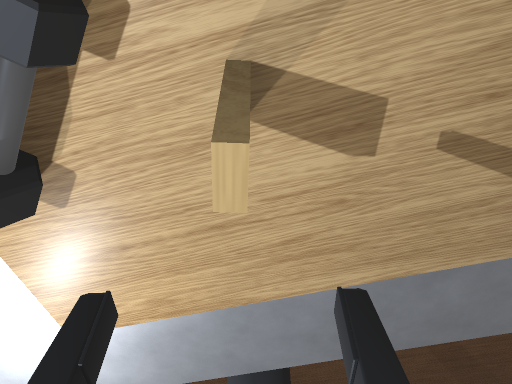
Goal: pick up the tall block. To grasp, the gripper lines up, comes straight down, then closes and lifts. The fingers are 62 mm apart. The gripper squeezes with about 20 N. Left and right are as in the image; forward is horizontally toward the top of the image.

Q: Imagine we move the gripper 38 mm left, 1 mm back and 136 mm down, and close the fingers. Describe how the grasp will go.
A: A finger hits the tall block on the way in.

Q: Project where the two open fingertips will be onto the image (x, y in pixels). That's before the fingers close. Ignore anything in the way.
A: [115, 110] and [225, 108]

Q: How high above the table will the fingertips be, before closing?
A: 79 mm

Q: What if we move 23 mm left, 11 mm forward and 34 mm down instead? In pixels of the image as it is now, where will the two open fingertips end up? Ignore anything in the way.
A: [67, 200] and [252, 197]

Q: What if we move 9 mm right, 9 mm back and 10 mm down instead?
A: [157, 295] and [354, 291]

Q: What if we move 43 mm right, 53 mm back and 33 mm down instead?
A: [262, 323] and [408, 320]

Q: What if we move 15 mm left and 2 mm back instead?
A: [64, 306] and [282, 302]
